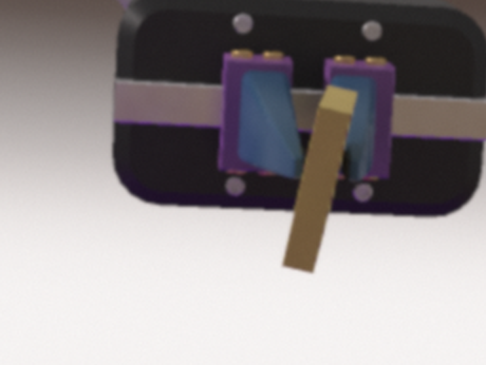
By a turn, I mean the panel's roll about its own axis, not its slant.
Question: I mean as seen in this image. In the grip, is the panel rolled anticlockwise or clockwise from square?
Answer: clockwise
